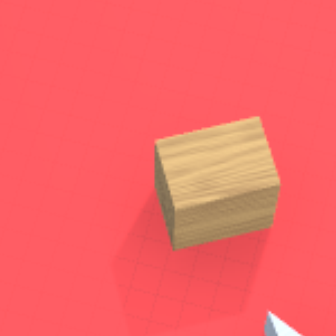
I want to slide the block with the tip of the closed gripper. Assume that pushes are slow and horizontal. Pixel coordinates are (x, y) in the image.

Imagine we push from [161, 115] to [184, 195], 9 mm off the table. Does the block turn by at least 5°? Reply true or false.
true
